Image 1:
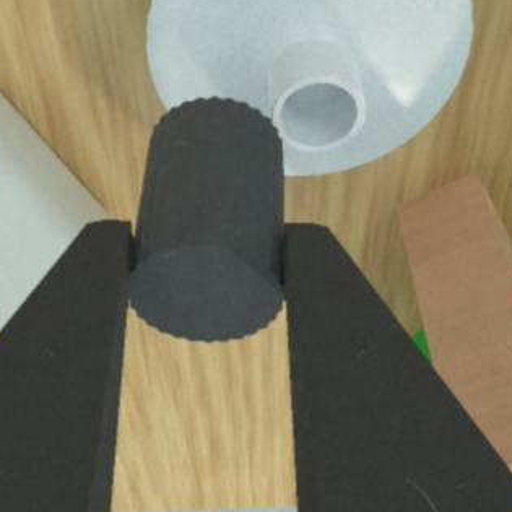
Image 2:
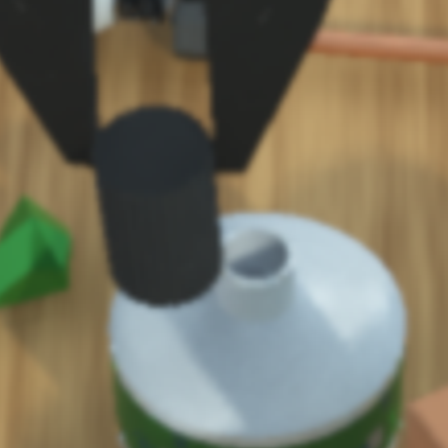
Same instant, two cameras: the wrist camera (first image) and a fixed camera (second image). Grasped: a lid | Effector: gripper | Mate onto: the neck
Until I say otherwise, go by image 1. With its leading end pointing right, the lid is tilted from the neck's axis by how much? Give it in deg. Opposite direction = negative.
3

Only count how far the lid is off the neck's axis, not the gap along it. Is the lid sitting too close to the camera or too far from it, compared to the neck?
Too far

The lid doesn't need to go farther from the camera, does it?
No, it doesn't.

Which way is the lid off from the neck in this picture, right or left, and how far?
Left, 15.8 mm

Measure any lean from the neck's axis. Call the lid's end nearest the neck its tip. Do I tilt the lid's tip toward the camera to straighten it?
No.

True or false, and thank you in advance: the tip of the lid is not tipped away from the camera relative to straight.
True
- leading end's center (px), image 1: (216, 150)
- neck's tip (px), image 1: (318, 115)
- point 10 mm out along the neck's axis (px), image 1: (324, 158)
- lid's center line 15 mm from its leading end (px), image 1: (211, 221)
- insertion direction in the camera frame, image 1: [-0.03, -0.71, 0.70]
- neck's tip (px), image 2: (256, 254)
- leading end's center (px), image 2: (166, 263)
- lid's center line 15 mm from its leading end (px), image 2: (158, 204)
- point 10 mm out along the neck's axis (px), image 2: (255, 214)
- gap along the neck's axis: 2.3 mm
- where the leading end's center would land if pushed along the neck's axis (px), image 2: (167, 272)
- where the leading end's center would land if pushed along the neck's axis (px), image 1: (216, 141)

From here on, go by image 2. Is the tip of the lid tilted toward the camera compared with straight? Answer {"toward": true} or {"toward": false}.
{"toward": false}

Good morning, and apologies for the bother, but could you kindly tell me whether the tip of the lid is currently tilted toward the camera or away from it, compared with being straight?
Away

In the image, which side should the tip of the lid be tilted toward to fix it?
Left

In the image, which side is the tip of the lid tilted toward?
Right
